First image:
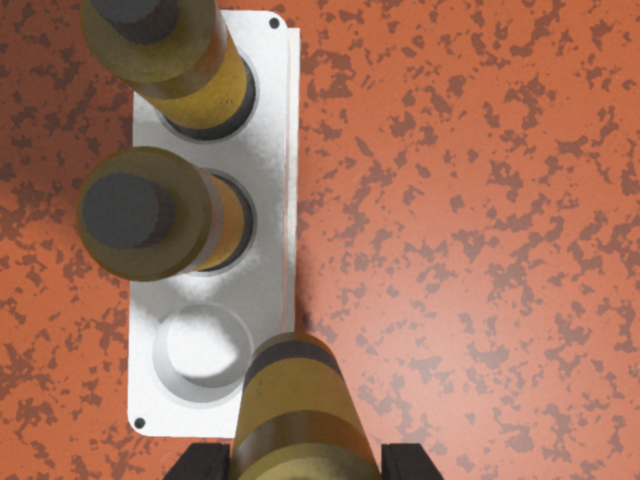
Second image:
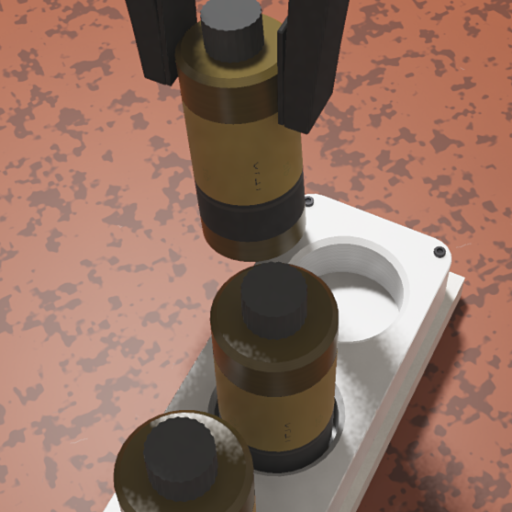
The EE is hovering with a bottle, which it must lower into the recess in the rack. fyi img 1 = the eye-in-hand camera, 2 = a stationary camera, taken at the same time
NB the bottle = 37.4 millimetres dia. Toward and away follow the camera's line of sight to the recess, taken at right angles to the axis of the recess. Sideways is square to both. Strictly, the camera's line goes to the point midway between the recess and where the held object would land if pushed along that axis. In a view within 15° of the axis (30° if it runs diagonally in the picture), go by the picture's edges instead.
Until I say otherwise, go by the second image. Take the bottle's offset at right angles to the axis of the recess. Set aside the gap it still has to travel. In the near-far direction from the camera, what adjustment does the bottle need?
Move it nearer the camera.
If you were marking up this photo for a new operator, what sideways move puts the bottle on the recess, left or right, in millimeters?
Right, 32.4 mm
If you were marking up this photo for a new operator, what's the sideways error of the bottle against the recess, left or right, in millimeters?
Left, 32.4 mm
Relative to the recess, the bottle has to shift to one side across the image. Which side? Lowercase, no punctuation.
right
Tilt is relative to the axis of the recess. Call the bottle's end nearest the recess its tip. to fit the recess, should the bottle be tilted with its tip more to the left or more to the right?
left
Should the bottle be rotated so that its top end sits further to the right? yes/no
yes
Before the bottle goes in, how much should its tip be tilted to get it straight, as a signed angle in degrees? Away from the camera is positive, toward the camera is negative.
+7.2°
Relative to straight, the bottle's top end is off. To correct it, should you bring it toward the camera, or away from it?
toward
